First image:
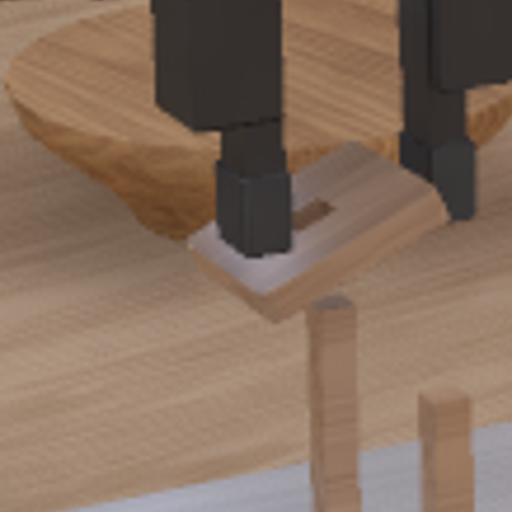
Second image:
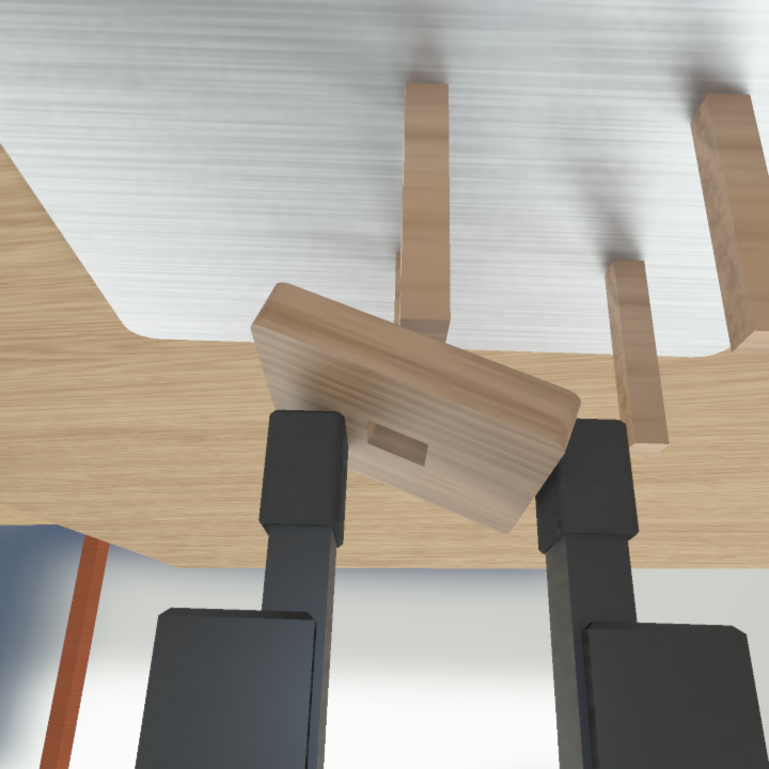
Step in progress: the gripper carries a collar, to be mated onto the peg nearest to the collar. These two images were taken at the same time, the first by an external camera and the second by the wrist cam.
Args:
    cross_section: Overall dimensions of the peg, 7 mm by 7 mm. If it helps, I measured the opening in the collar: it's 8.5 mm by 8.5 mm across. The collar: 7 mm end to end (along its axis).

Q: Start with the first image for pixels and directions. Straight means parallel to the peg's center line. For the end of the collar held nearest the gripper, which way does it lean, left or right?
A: left

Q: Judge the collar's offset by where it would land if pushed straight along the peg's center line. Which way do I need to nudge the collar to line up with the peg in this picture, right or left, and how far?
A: Right, 1 mm

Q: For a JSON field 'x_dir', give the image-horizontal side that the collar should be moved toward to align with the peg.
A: right

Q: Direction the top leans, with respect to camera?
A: Toward the camera.

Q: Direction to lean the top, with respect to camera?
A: Away from the camera.

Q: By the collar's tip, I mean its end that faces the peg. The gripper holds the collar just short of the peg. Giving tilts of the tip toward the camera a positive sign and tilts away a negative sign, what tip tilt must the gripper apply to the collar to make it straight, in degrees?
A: +6°
